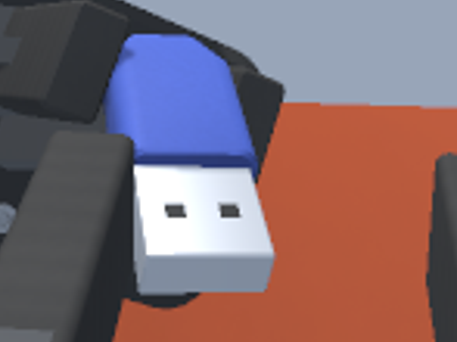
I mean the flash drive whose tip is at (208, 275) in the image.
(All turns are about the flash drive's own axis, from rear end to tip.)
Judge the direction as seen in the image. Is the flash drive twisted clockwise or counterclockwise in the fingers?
counterclockwise
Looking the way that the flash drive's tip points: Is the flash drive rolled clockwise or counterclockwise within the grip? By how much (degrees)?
clockwise, 21 degrees
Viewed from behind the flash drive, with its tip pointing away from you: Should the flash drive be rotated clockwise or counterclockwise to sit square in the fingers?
counterclockwise
